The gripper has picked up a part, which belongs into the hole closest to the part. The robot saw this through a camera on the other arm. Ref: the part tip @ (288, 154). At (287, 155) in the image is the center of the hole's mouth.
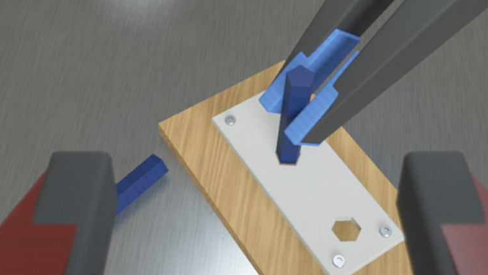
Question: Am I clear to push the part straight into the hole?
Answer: Yes. It's lined up and straight, so push it straight in.
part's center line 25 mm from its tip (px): (293, 119)
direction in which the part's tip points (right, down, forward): [-0.03, 0.55, 0.83]
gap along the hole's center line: 0.0002 m
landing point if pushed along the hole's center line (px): (287, 155)
